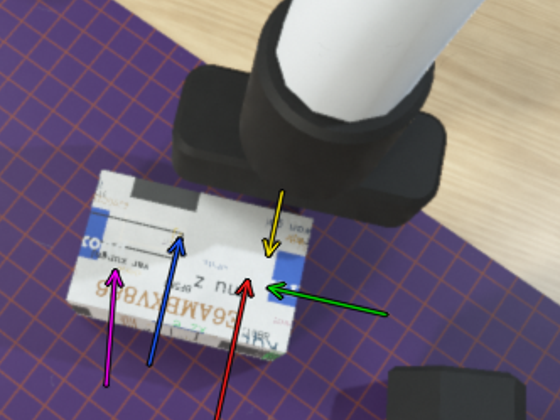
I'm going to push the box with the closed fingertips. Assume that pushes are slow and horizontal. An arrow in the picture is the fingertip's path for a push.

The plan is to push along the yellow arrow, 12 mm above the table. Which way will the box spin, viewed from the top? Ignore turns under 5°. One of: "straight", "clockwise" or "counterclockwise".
clockwise
